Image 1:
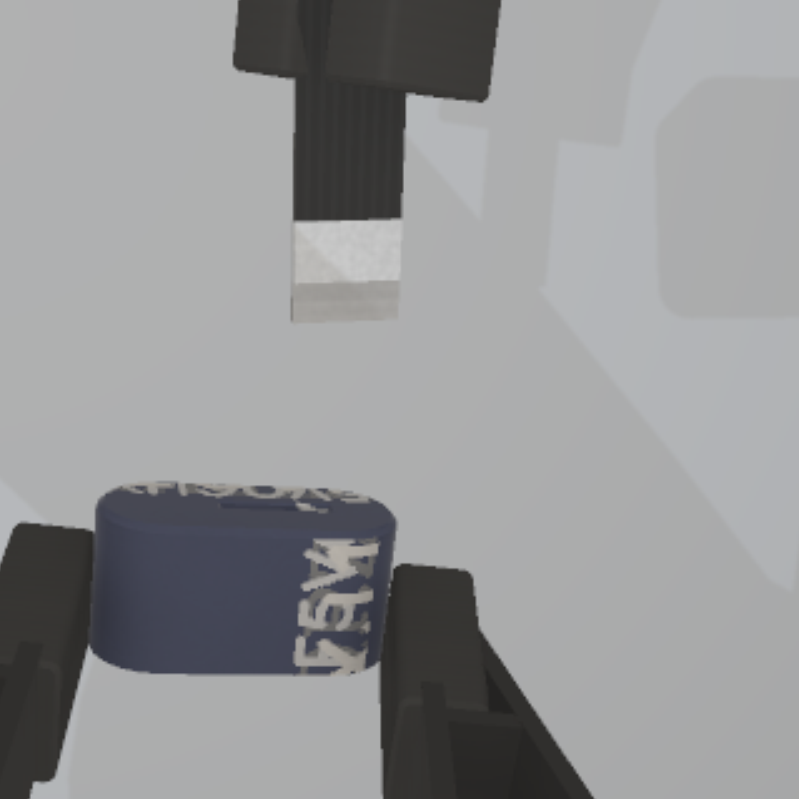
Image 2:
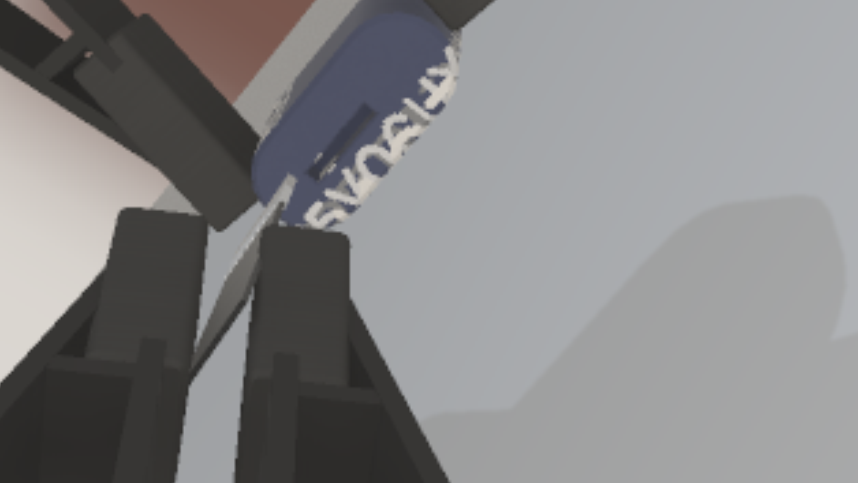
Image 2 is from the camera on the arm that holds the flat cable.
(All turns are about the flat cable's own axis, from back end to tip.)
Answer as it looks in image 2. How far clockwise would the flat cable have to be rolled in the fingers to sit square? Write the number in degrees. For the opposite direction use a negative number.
-26
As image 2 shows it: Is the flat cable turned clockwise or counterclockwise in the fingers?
clockwise
